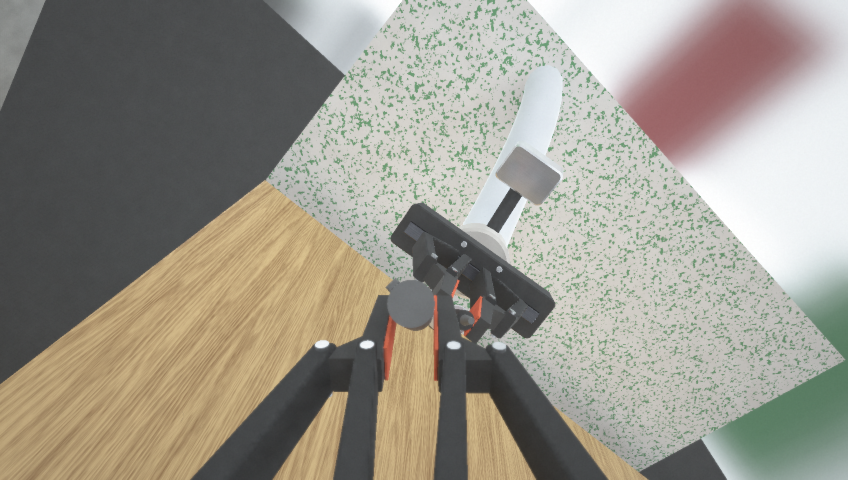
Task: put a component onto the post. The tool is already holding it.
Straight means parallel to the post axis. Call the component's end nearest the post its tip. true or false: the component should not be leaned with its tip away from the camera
true
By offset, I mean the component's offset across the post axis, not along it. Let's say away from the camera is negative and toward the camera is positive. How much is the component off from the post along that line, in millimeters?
+28.4 mm
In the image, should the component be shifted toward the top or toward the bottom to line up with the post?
Toward the bottom
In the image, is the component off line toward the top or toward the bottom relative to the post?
Toward the top
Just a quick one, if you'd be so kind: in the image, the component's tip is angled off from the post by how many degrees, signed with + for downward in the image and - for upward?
+3.0°
